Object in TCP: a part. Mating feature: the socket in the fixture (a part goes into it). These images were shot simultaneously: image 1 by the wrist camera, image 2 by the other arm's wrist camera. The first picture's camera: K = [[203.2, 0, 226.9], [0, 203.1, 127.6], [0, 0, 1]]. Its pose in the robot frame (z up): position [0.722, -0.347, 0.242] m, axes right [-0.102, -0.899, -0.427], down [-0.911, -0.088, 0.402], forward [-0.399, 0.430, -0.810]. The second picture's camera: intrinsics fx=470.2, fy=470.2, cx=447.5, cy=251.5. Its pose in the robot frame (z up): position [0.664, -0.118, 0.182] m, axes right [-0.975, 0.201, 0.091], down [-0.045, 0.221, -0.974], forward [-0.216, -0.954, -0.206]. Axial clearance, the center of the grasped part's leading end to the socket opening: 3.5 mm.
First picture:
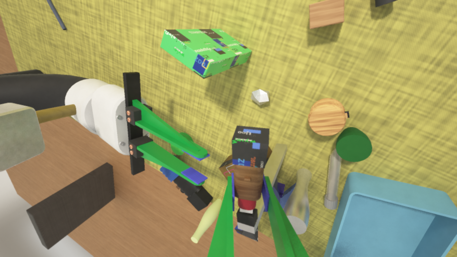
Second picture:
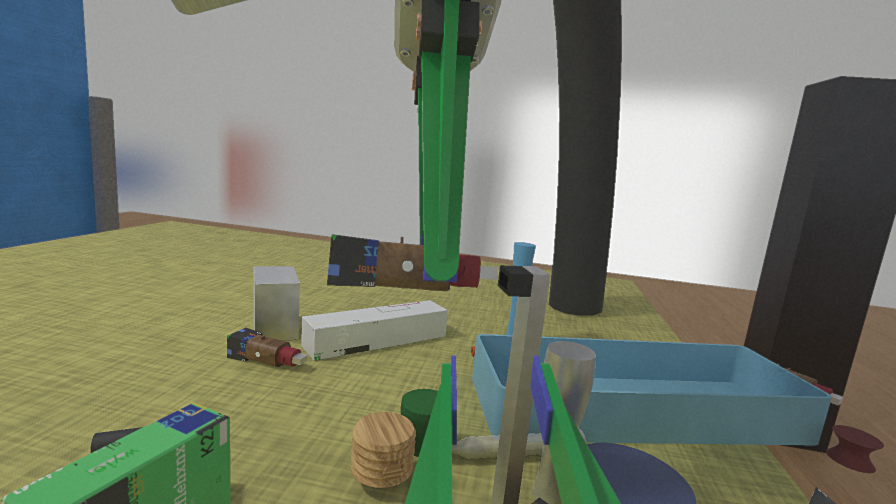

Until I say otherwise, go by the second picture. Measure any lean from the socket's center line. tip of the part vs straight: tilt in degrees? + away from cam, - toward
-7°
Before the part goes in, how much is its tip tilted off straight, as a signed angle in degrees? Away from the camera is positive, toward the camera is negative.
-7°
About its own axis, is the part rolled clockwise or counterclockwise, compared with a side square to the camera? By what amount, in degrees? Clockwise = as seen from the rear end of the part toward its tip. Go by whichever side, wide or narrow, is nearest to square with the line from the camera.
0°
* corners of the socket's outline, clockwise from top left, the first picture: (242, 206), (254, 209), (251, 215), (239, 211)
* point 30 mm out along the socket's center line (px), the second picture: (432, 277)
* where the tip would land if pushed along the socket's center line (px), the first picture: (246, 213)
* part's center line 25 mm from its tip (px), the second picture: (435, 268)
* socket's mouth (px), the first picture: (246, 210)
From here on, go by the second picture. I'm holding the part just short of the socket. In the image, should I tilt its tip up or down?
Up
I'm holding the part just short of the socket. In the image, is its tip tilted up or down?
Down
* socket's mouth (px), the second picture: (503, 280)
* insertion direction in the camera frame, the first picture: [0.10, 0.91, 0.40]
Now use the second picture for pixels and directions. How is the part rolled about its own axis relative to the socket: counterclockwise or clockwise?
counterclockwise
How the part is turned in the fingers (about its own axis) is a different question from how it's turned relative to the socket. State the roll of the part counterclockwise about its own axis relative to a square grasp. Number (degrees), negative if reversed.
-12
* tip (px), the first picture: (246, 210)
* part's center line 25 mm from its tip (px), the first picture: (248, 185)
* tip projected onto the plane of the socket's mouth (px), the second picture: (503, 273)
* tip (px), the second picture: (495, 273)
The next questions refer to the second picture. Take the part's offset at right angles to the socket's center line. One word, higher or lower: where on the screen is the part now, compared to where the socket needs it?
higher
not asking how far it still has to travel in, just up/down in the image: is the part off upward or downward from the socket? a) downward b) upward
b
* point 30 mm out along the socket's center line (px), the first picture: (244, 179)
